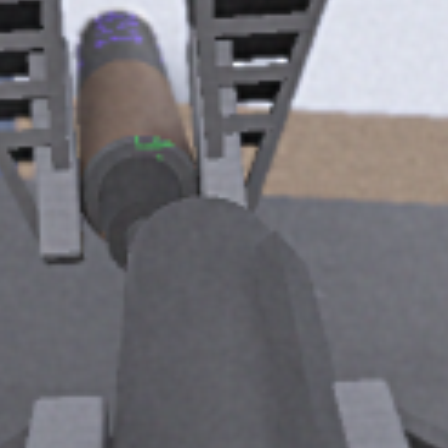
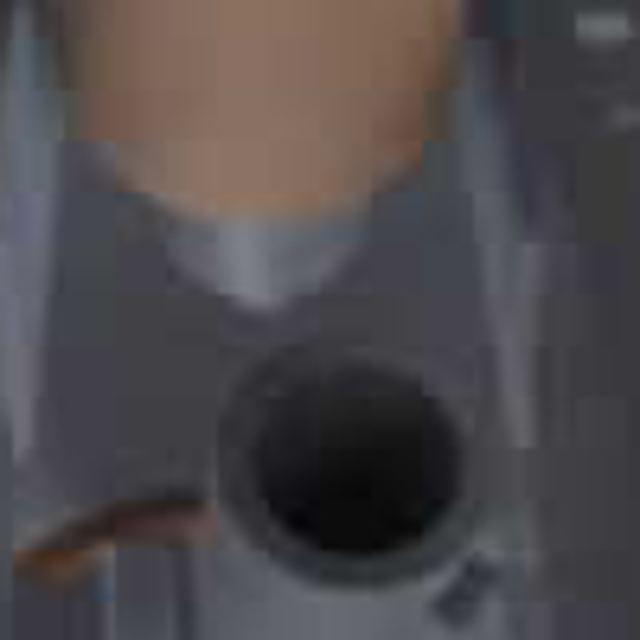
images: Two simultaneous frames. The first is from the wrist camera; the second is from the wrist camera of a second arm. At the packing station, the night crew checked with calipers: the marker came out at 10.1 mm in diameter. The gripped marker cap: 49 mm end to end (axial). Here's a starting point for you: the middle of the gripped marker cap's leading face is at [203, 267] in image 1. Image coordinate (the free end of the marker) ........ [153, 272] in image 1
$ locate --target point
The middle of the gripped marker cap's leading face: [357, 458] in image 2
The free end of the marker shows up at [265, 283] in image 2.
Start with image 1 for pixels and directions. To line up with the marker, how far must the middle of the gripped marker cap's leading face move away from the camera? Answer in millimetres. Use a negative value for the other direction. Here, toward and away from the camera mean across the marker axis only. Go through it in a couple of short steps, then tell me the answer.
Image 1: leading end at [203, 267], marker at [153, 272]
Image 2: leading end at [357, 458], marker at [265, 283]
Let g be the gap along the axis, d the offset away from image 1's camera, and s the offset to the right in image 1
s ≈ 4.9 mm
In image 1 it looks 0.3 mm out along the axis: 0.39 g + 0.92 d - 0.04 s = 0.3
In image 2 it looks 9.3 mm out along the axis: 0.37 g - 0.92 d + 0.13 s = 9.3
Solving: g = 12.1 mm, d = -4.6 mm
Answer: 4.6

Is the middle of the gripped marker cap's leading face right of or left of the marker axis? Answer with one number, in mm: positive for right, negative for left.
4.9

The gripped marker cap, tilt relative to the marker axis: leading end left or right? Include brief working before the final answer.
Leading end at [203, 267]
30 mm back along its center line: [213, 430]
If it were straight, that would be at [247, 428]
The difference has a component of 33.5 px left
At about 14.04 px/mm, that's 33.5 / 14.04 = 2.4 mm
Its rear end leans asin(2.4 / 30) = 5° that way, so its leading end points right
Answer: right
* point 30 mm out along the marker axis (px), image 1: [178, 416]
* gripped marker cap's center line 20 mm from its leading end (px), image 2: [322, 559]
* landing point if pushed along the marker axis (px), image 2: [363, 382]
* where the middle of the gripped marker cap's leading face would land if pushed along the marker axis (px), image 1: [191, 222]

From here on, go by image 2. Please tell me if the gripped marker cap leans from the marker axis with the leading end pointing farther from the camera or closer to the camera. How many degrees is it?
0°

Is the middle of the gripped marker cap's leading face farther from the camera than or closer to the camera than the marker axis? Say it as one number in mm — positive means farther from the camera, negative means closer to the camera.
-5.0

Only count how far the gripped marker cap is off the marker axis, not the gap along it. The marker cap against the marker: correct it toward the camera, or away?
away
